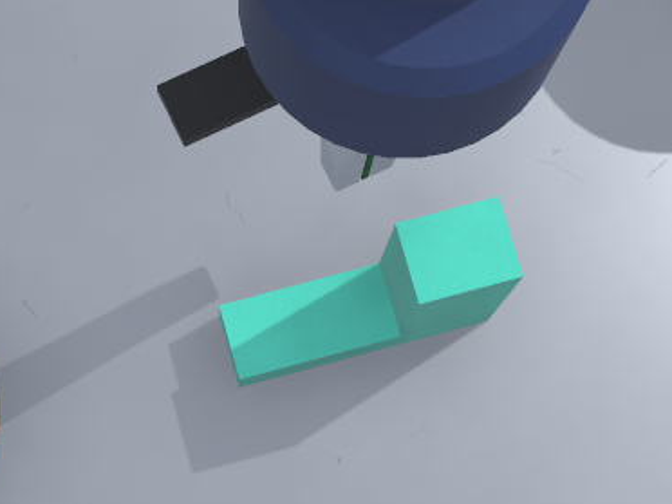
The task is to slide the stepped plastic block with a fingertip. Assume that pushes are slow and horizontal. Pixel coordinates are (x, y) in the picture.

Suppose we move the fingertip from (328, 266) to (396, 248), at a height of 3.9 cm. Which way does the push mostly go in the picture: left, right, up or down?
right

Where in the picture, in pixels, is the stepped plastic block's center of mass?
(402, 290)

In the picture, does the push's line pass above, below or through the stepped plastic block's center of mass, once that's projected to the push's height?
Above it

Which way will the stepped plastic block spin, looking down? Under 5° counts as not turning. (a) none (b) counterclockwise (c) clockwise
c
